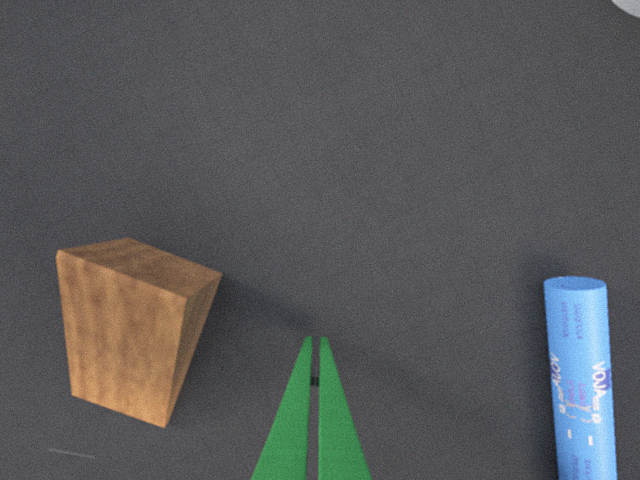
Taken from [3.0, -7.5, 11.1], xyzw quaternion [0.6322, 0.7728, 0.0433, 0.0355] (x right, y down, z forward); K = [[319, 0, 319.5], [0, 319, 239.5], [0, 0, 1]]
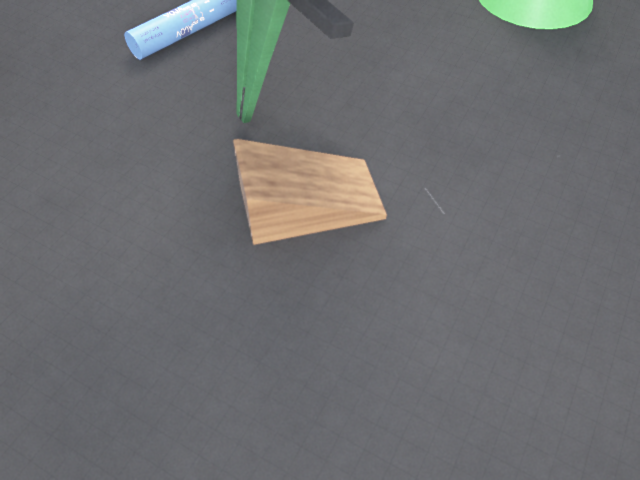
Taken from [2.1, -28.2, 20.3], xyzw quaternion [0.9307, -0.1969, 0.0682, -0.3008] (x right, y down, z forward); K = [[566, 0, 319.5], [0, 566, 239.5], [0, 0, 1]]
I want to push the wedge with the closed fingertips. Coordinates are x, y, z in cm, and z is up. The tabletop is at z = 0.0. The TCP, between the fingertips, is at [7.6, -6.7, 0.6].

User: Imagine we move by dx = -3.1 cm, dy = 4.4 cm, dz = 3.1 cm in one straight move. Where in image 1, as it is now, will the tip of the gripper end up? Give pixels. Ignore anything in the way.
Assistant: [518, 307]

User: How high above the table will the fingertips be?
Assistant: 3.7 cm

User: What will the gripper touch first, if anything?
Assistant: Nothing

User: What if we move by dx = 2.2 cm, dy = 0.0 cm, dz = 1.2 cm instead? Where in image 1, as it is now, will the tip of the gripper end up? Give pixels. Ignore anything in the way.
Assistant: [302, 422]
